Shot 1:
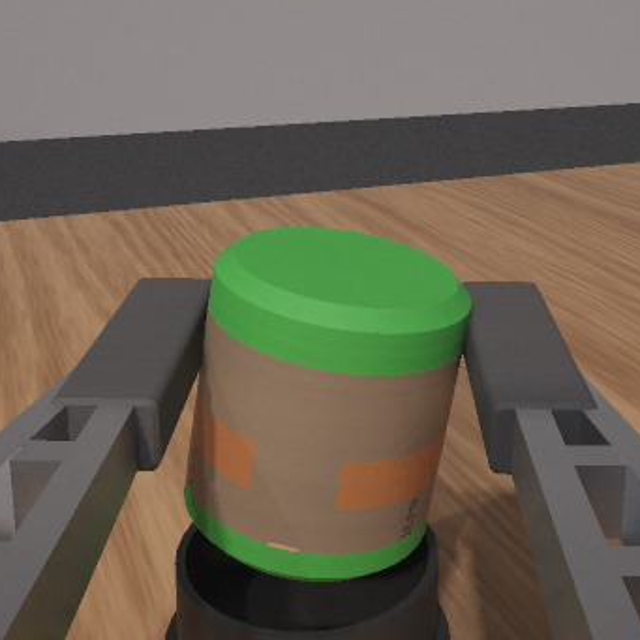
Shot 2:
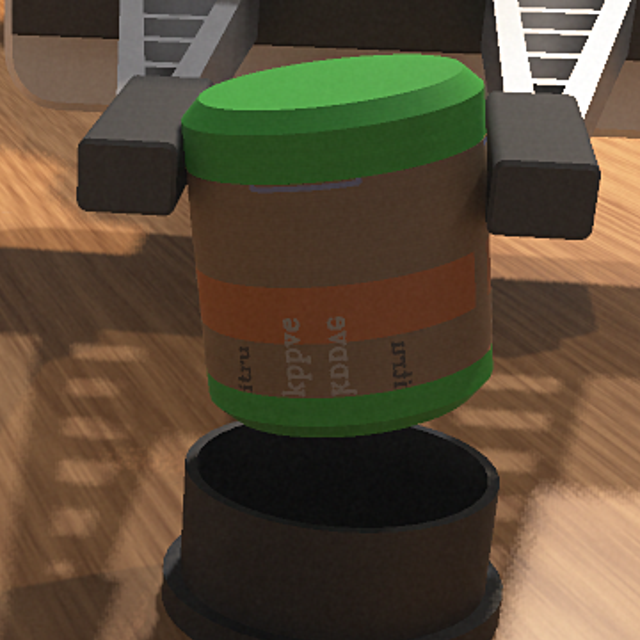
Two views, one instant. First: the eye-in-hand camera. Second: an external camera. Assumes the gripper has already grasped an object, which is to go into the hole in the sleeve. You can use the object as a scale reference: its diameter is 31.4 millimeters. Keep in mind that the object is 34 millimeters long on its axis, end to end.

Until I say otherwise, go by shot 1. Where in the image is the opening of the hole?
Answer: (308, 547)
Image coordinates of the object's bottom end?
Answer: (304, 511)
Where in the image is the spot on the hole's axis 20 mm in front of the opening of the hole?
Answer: (307, 412)
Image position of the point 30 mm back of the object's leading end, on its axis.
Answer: (341, 297)
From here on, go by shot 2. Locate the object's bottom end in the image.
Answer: (350, 393)
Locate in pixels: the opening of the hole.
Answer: (340, 467)
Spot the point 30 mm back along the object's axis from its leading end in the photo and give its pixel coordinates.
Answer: (331, 123)
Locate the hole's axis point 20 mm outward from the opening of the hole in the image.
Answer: (357, 296)
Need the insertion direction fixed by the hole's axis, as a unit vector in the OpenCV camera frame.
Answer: [-0.01, 0.88, 0.47]
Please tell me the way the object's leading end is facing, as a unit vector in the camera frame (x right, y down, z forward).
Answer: [0.14, 0.89, 0.43]
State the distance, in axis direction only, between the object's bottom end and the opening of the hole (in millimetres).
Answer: 7.7 mm
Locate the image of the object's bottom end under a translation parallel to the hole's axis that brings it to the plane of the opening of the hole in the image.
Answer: (344, 456)
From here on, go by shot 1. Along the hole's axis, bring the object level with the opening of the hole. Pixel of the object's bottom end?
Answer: (305, 563)
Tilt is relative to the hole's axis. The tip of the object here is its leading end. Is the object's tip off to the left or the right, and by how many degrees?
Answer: The left, 9°
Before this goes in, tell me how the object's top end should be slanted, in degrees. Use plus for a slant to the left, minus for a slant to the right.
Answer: +9°
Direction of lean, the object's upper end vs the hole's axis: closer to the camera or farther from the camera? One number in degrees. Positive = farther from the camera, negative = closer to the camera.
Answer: -1
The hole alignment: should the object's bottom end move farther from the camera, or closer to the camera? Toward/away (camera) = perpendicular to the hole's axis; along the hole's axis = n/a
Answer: farther
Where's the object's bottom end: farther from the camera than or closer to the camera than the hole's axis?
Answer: closer
